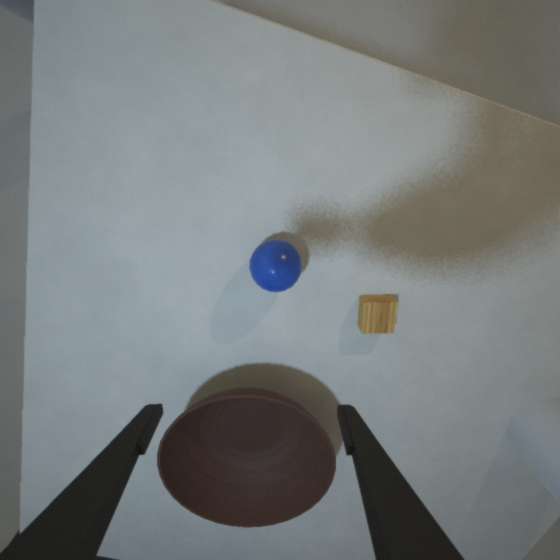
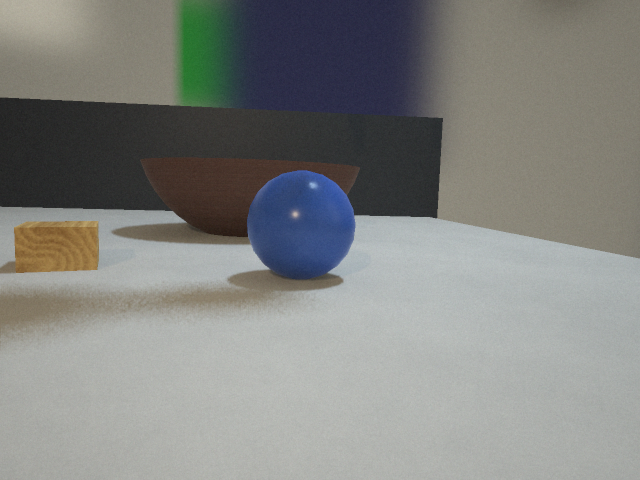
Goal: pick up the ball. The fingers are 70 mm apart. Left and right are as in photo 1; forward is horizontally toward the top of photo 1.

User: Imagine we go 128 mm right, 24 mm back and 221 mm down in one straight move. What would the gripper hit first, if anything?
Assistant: The table
